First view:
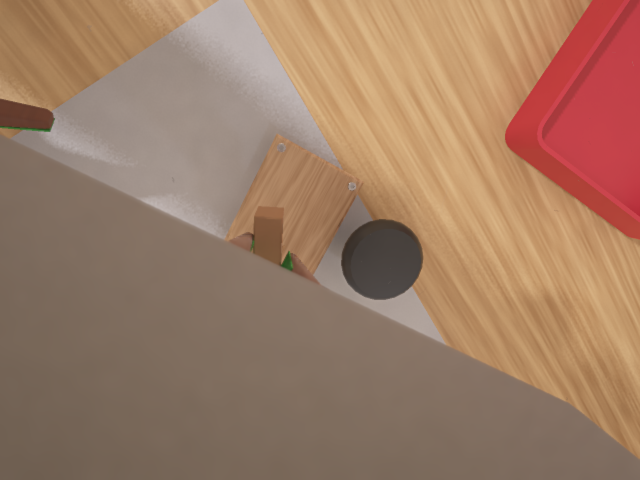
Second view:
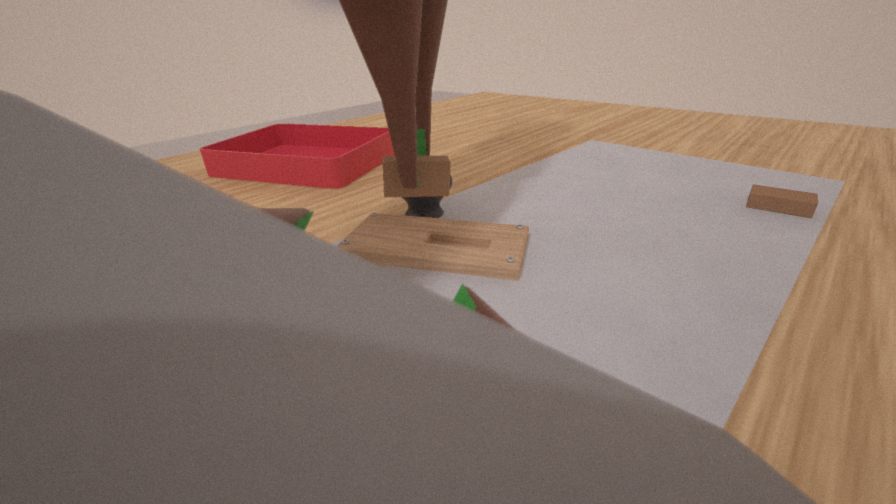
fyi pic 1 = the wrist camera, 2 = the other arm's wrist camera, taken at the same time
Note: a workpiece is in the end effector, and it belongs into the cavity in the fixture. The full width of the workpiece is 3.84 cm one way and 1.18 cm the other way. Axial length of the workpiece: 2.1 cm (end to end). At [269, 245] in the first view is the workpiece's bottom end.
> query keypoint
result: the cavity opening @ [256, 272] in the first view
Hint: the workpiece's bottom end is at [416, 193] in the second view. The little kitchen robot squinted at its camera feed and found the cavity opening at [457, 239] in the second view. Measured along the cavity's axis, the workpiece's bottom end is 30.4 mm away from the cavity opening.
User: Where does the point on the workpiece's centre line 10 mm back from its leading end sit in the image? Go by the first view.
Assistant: [268, 252]
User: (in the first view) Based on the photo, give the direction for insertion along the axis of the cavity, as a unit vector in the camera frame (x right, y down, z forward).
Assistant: [-0.11, -0.23, 0.97]
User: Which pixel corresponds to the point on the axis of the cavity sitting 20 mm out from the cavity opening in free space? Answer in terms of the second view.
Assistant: [457, 210]
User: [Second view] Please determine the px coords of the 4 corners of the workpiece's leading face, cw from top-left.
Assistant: [384, 190], [445, 189], [448, 196], [385, 197]
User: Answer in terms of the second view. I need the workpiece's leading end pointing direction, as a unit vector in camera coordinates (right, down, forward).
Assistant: [-0.03, 0.87, 0.49]
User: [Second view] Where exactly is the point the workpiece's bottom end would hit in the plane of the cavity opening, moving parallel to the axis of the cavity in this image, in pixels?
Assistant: [419, 238]
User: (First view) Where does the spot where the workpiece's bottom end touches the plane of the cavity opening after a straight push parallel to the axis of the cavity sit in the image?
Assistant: [271, 232]
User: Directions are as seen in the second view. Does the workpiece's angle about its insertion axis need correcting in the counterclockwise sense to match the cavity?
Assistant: No.
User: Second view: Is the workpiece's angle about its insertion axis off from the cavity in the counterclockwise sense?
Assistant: Yes.
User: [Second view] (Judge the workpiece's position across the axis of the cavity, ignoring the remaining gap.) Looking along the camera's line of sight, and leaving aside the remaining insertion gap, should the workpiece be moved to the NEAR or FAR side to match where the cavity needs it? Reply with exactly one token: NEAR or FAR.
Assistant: NEAR
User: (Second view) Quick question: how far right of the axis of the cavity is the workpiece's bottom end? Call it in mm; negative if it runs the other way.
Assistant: -24.1
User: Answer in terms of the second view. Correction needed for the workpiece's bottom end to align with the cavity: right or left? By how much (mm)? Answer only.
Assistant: 24.1 mm right
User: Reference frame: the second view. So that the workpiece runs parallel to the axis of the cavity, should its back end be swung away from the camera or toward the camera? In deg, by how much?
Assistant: 1 degree away
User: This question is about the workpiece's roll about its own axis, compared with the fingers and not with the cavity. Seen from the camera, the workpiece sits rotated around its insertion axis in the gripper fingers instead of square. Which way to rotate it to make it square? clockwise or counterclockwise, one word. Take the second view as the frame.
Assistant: clockwise
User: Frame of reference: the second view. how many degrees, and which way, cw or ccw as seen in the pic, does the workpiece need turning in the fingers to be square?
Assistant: 24° cw
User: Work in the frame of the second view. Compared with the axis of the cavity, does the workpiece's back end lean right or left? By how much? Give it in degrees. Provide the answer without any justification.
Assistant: 4 degrees right
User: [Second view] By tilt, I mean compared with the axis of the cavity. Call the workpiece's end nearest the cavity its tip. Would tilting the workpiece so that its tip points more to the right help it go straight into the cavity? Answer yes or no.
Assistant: yes
